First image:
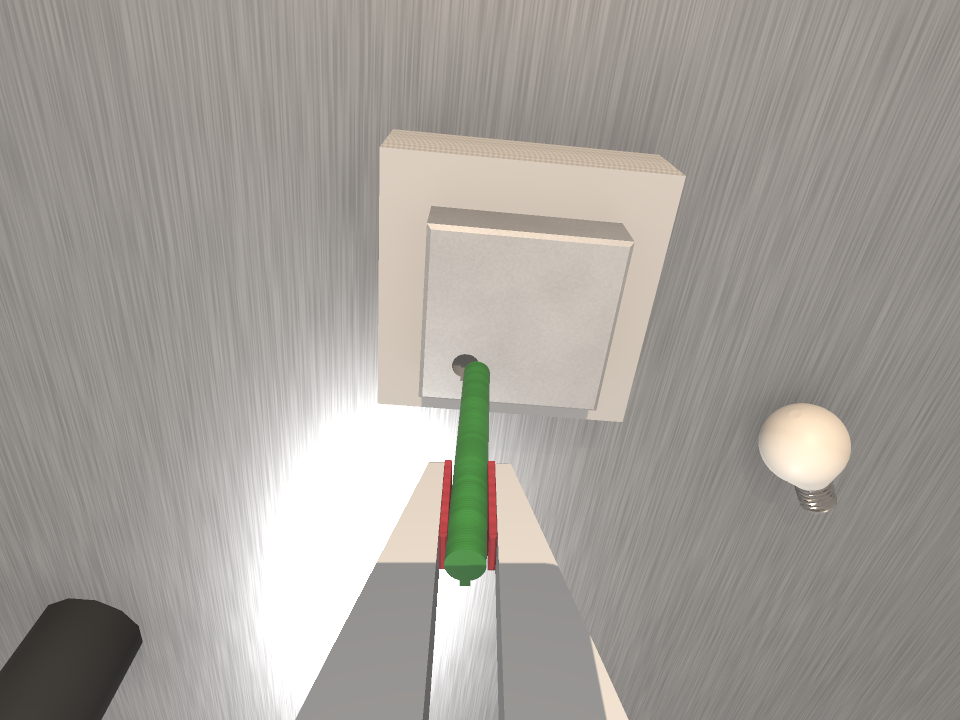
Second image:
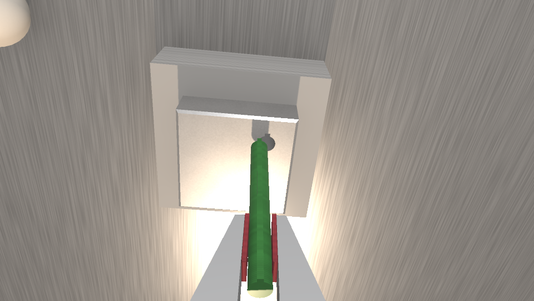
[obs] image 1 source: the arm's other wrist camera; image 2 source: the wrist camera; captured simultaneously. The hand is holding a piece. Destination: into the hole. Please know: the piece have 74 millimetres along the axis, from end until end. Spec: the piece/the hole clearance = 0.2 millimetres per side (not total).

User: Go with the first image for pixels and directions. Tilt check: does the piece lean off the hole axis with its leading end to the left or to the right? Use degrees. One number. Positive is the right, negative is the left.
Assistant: 1

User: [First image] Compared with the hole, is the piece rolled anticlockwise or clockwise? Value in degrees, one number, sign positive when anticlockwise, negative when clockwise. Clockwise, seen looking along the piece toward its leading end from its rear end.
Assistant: 4

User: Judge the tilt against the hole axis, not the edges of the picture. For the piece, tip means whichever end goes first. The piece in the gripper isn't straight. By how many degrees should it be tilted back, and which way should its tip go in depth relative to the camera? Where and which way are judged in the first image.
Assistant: 4°, tip toward the camera

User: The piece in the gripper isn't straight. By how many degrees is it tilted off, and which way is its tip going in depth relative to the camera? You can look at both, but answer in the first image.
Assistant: 4°, tip away from the camera
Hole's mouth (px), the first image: [465, 366]
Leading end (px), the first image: [476, 373]
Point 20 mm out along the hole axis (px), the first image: [463, 404]
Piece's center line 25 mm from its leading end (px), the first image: [474, 419]
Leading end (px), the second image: [259, 147]
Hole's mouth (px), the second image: [266, 143]
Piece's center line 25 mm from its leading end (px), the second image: [259, 182]
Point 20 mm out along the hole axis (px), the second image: [266, 167]
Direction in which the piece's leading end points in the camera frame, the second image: [-0.02, -0.56, 0.83]
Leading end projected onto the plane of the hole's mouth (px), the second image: [259, 143]
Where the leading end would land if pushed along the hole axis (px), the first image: [476, 366]

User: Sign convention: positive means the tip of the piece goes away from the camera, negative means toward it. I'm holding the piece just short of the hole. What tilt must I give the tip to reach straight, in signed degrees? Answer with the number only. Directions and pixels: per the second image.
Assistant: 4

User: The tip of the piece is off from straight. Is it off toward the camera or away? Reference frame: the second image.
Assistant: toward
